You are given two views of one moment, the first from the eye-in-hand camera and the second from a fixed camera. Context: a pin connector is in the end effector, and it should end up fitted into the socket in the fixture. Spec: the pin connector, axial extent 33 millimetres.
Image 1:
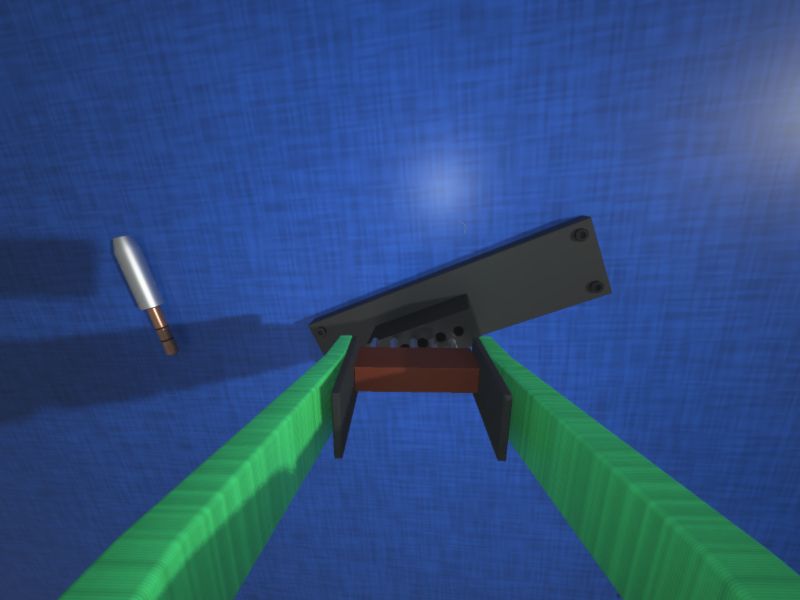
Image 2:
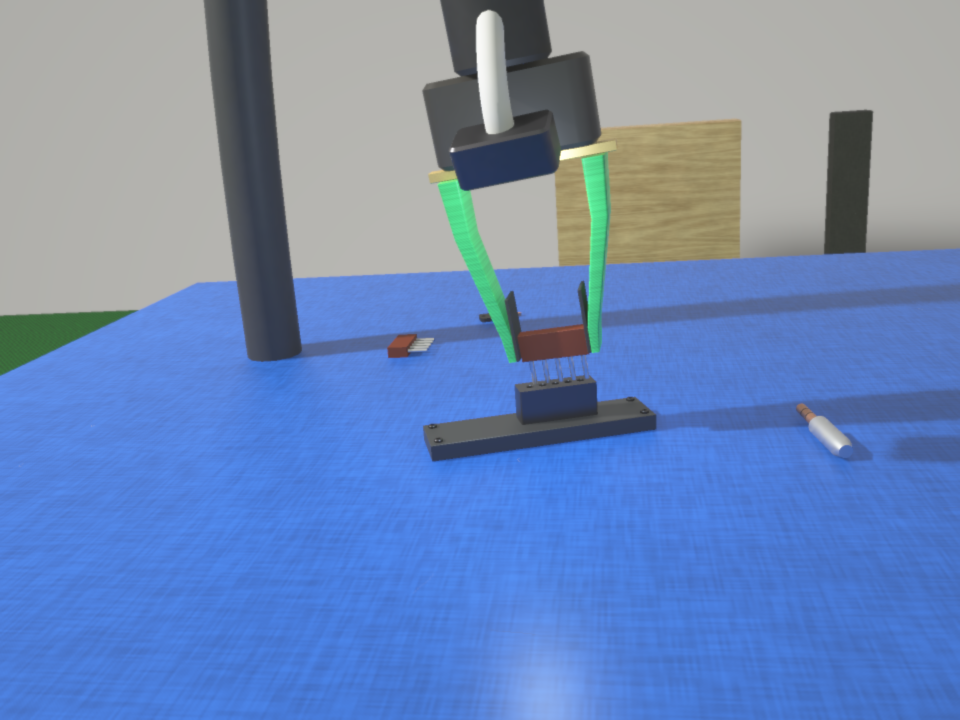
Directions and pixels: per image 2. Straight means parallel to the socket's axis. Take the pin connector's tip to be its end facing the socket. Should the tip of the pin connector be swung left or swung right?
It should be swung left.
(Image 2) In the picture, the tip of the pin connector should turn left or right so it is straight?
left
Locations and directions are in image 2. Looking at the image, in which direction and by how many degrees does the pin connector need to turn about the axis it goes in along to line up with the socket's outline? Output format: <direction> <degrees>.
counterclockwise 24
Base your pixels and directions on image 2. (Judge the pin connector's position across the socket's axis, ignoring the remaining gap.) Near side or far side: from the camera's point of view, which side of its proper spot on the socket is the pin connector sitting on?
Near side
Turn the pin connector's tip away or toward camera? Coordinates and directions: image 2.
toward
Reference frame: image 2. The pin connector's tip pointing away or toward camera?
away
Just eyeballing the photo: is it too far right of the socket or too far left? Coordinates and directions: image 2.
It's too far right.
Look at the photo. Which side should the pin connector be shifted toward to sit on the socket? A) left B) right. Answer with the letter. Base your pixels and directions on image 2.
A
